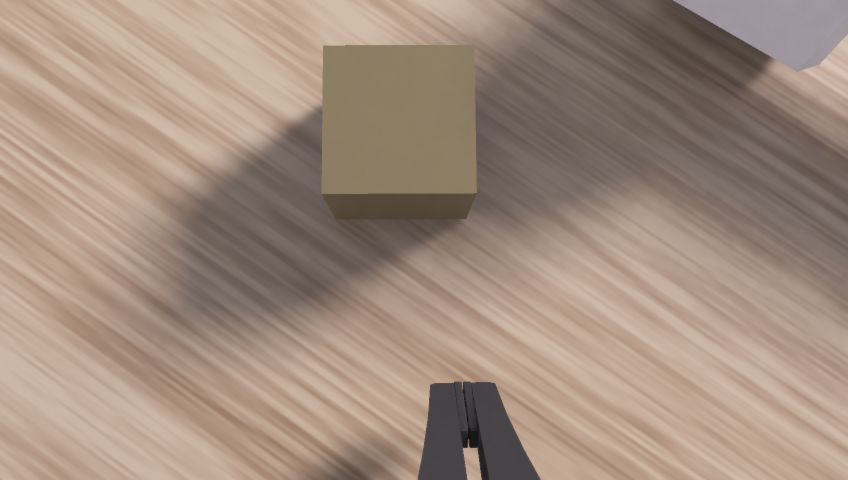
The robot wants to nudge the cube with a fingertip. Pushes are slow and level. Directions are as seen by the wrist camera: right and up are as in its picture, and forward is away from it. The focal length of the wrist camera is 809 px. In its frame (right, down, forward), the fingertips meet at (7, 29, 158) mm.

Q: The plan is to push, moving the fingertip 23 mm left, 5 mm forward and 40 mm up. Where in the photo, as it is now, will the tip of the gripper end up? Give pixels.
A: (346, 188)

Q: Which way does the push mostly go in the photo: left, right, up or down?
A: up

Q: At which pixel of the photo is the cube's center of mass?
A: (399, 138)

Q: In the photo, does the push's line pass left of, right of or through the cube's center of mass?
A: Left of it

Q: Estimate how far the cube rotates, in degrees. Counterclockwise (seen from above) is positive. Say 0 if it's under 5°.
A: -14
